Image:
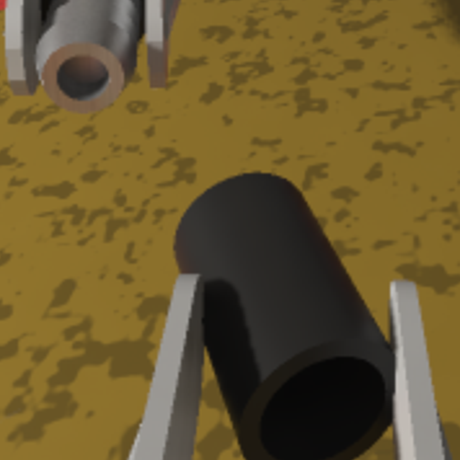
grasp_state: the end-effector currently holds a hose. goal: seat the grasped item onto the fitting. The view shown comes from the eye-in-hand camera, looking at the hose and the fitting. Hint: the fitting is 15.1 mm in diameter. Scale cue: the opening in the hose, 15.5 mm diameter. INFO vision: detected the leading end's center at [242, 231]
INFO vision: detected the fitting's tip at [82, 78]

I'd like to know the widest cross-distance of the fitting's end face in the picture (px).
82
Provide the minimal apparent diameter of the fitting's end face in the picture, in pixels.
71
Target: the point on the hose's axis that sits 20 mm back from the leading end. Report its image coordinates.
[289, 335]
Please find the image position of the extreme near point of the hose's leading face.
[245, 171]
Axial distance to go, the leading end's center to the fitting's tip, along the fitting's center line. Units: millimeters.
10 mm
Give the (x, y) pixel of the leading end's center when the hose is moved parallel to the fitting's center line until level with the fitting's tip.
[238, 188]
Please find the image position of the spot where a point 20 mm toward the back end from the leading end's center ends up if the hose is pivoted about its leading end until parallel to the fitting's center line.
[252, 340]
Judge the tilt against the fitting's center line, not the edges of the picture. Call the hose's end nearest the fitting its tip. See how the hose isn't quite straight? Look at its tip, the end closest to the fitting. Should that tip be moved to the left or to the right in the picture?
Right
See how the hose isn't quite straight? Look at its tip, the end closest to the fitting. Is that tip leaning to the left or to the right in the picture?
Left
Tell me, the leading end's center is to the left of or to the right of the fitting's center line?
right
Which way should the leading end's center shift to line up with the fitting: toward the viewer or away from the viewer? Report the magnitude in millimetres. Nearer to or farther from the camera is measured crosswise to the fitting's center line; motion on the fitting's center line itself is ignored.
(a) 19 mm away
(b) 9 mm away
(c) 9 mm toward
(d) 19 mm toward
d
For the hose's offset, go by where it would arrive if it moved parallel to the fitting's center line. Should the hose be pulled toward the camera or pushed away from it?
pulled
